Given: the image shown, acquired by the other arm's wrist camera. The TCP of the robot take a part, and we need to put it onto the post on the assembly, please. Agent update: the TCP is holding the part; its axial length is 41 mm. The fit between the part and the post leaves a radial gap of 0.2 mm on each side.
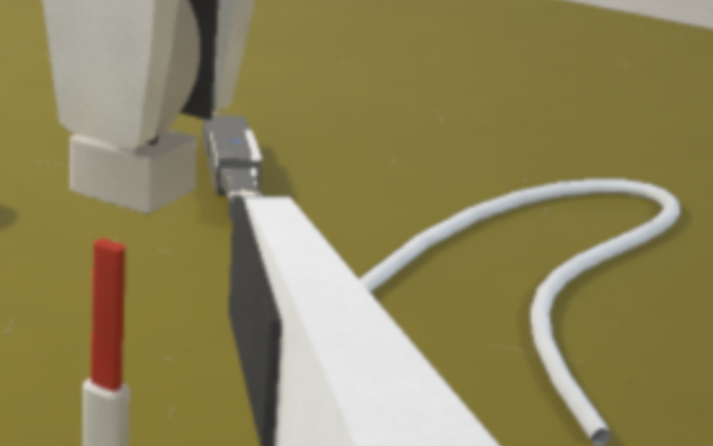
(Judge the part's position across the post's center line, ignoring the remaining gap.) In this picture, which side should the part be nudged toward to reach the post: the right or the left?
It should be nudged toward the left.
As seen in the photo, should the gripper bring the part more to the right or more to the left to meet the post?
It should bring it more to the left.
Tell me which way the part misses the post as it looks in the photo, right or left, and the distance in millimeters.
Right, 3.8 millimeters
